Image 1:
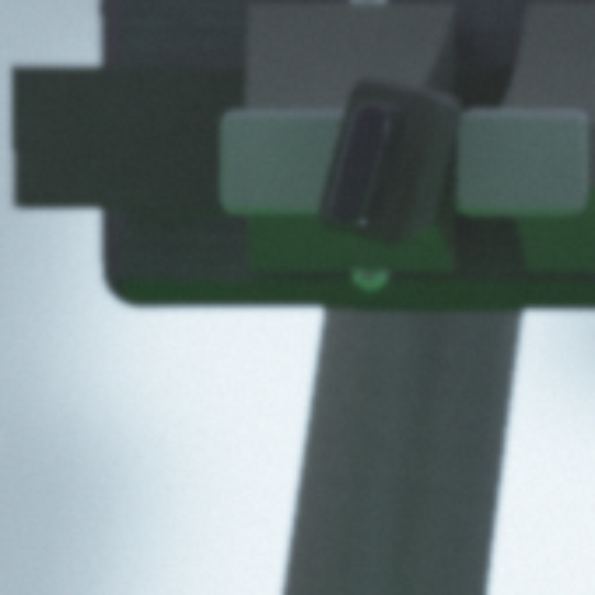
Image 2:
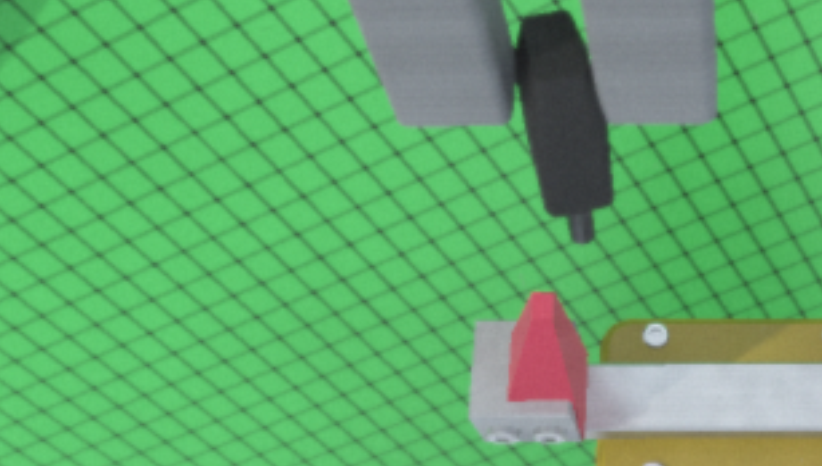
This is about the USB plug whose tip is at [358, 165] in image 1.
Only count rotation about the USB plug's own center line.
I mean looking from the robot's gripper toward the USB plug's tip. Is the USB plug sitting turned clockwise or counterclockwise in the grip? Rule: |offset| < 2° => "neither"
Counterclockwise
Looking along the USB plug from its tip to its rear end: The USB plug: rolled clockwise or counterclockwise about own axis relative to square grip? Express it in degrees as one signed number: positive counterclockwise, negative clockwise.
-15
